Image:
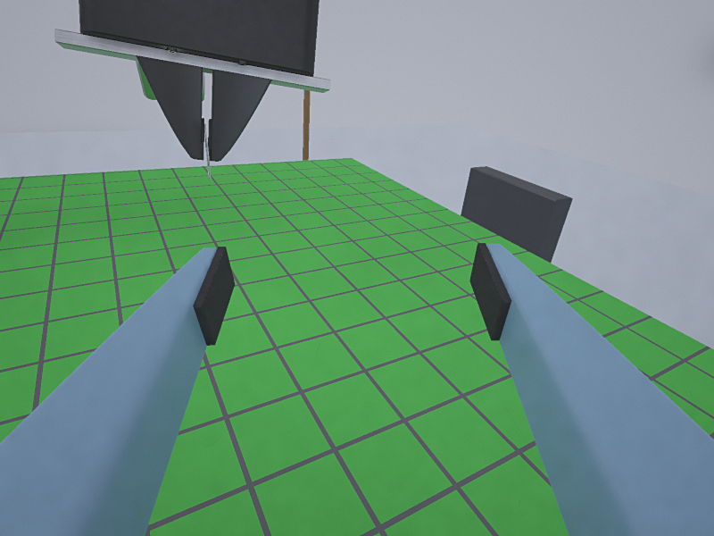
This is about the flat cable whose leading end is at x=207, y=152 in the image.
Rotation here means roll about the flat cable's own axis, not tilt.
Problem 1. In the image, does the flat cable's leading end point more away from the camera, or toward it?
toward
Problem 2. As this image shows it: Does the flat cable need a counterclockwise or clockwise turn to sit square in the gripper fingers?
clockwise
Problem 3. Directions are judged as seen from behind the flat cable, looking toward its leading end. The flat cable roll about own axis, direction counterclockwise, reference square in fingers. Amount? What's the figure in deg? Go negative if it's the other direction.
-6
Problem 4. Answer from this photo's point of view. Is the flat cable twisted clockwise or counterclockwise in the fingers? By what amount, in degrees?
counterclockwise, 6°
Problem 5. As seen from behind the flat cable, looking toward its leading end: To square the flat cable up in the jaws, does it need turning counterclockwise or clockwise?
counterclockwise
